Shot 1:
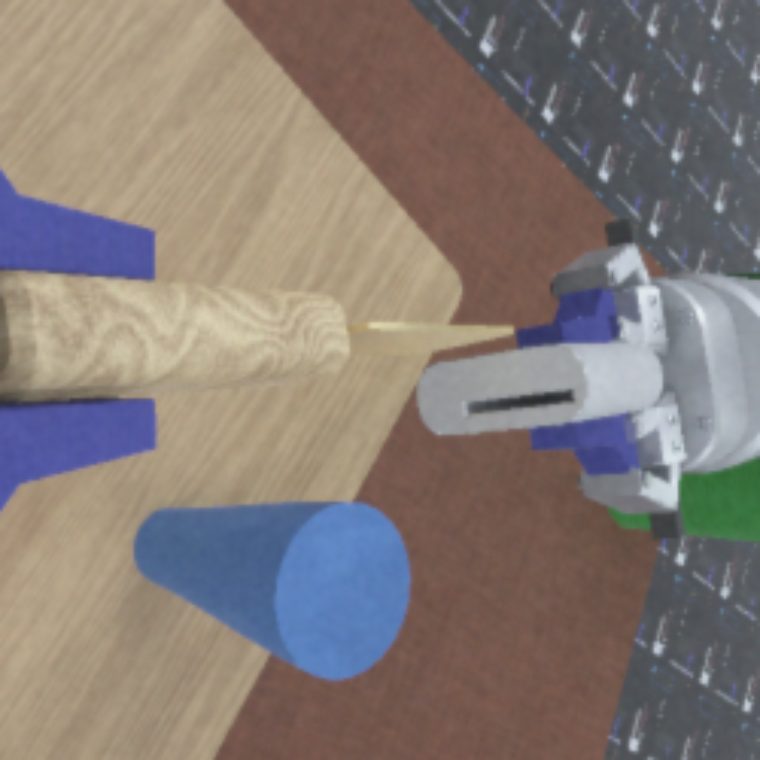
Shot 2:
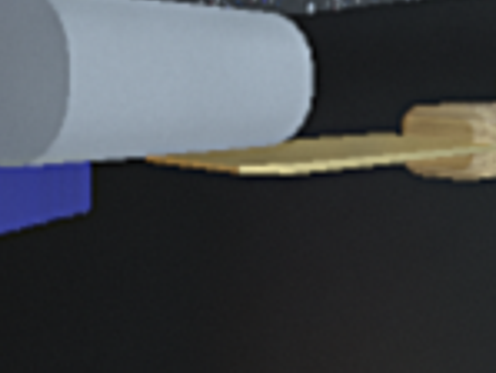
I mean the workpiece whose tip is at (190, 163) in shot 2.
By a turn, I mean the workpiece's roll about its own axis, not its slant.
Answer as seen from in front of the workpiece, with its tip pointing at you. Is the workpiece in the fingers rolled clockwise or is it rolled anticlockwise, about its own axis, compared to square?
Clockwise
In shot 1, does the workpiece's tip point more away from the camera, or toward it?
Away
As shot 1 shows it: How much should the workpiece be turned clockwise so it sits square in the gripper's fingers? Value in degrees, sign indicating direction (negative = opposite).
+11
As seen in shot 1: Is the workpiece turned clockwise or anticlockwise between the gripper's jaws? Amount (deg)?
11 deg anticlockwise
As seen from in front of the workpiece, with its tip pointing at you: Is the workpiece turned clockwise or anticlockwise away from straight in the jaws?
Clockwise
